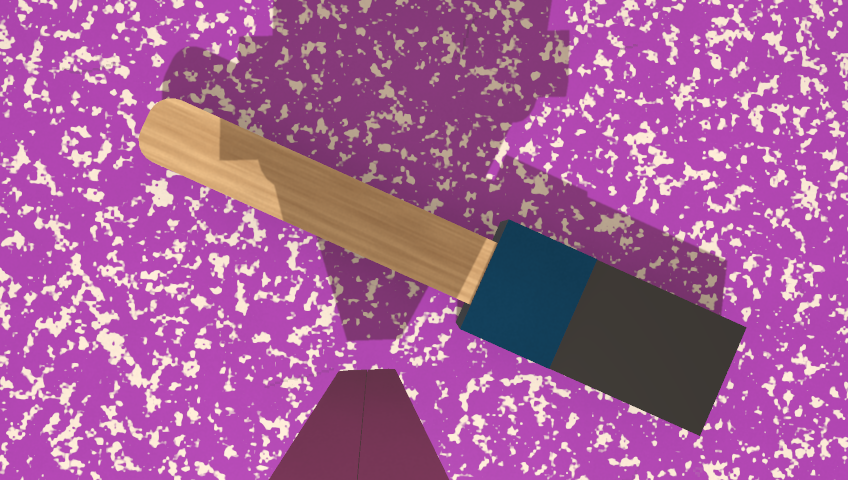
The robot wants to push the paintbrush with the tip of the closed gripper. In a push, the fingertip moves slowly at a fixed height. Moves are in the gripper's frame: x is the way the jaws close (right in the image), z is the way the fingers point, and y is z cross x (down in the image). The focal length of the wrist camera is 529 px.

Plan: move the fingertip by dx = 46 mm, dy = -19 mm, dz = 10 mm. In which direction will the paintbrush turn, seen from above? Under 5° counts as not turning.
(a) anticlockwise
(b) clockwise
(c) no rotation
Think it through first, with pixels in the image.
The push goes from [368, 377] to [533, 291].
In the image, it goes mostly right.
The center of mass is at [470, 268].
The push's line passes below the center of mass.
Pushing right, below the center of mass, turns it counterclockwise.
Answer: a
